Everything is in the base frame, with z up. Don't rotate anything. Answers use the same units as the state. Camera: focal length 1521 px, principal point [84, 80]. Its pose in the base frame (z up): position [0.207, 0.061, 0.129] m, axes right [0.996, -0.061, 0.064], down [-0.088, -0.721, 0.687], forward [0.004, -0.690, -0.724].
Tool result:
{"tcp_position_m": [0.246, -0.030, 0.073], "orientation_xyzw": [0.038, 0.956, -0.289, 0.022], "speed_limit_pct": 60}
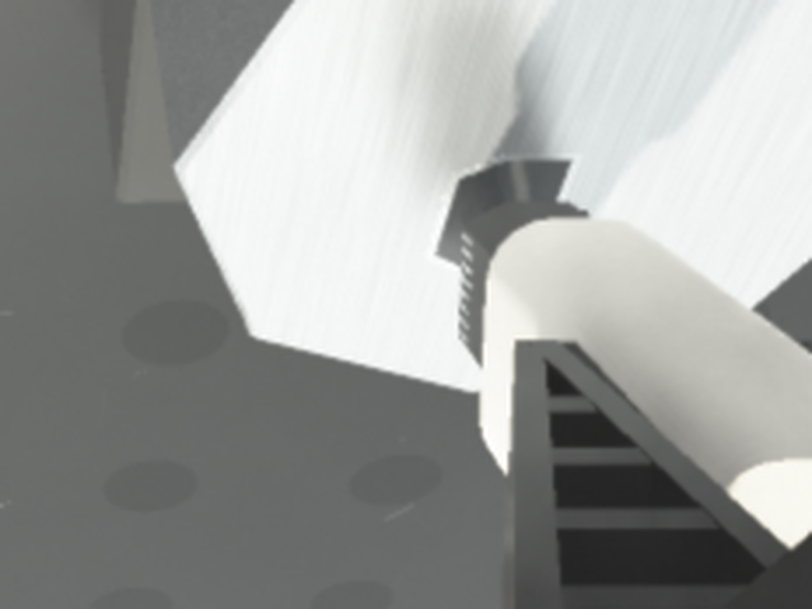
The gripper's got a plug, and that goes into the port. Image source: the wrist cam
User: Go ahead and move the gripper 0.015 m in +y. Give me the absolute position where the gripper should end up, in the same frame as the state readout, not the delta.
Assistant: [0.246, -0.015, 0.073]
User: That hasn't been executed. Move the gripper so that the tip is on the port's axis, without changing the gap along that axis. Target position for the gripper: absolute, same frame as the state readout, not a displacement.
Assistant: [0.246, -0.028, 0.073]
